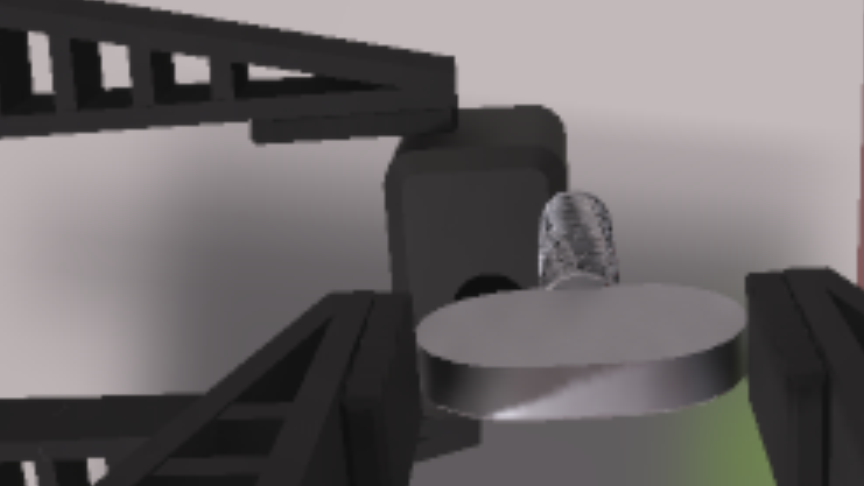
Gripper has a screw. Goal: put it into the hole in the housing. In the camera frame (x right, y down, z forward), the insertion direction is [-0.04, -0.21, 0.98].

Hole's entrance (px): x=490, y=310
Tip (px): x=575, y=223
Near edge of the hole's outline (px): x=492, y=273
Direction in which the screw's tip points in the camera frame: [-0.04, -0.21, 0.98]
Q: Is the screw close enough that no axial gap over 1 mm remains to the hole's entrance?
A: Yes
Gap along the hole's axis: 0.1 mm
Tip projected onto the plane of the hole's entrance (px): x=575, y=222
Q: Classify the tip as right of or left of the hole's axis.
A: Right
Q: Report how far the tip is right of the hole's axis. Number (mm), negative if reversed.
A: 6.8
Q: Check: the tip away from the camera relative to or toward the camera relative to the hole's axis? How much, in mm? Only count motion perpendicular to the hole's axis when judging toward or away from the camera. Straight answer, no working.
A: 8.0 mm toward
